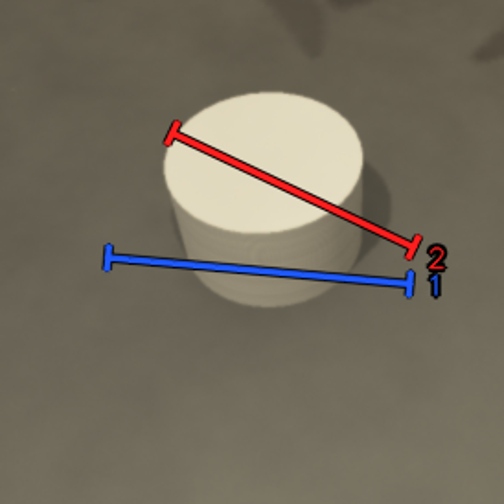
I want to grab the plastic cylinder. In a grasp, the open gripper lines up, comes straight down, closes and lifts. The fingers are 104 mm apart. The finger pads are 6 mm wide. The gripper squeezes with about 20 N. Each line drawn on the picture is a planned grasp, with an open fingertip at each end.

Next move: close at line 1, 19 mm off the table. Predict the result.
It slips out as the fingers close.
